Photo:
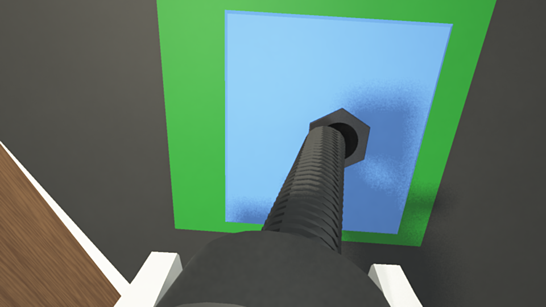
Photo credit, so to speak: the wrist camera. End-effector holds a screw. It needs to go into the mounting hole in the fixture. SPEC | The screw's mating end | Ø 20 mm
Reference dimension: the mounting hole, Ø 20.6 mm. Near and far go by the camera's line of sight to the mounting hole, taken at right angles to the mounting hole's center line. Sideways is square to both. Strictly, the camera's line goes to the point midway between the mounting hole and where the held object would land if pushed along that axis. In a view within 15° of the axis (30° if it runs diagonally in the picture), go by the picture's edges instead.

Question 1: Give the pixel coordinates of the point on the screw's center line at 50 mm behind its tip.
(311, 195)
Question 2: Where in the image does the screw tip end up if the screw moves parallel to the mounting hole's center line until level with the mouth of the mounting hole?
(322, 140)
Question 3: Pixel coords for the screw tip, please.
(324, 144)
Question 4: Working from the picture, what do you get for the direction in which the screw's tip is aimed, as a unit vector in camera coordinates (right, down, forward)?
[0.25, -0.35, 0.90]
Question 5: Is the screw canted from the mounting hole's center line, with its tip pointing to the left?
No
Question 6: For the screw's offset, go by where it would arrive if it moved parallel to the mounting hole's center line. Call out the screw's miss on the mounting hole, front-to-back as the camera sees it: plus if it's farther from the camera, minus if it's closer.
-4.6 mm
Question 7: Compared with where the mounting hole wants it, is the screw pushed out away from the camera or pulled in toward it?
Pulled in
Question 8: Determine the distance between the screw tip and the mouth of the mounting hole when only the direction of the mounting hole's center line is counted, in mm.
7.2 mm
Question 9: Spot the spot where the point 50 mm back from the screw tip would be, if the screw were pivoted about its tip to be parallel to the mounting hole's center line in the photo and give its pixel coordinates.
(345, 196)
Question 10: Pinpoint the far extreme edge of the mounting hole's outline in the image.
(345, 158)
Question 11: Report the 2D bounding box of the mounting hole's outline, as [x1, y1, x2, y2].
[317, 122, 358, 160]
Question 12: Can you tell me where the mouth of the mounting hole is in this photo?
(337, 142)
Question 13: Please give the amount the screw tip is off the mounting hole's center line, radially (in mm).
7.9 mm
